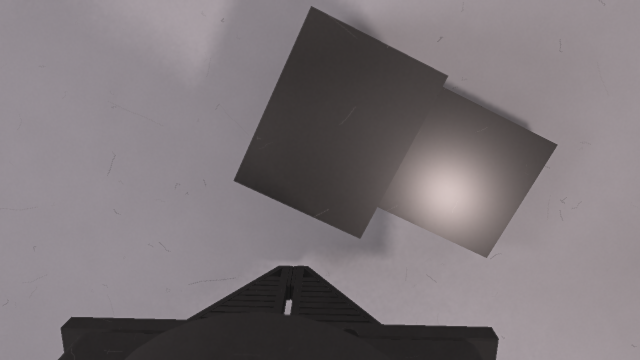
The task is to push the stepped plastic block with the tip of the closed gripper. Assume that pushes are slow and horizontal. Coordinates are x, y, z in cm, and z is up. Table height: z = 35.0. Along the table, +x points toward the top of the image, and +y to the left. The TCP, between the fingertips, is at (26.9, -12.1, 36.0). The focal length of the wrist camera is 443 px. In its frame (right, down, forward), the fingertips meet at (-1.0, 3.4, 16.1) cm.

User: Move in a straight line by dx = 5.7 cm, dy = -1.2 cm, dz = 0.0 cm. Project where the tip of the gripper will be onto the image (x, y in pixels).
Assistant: (326, 116)

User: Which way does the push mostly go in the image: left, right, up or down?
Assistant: up

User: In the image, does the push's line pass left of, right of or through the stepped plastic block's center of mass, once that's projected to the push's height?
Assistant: Left of it

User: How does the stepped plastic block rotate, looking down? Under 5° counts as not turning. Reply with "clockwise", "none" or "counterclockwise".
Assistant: clockwise

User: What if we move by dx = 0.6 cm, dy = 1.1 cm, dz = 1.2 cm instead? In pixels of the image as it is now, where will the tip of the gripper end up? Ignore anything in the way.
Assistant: (258, 271)

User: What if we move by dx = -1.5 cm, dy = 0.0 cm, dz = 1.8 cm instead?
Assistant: (290, 337)
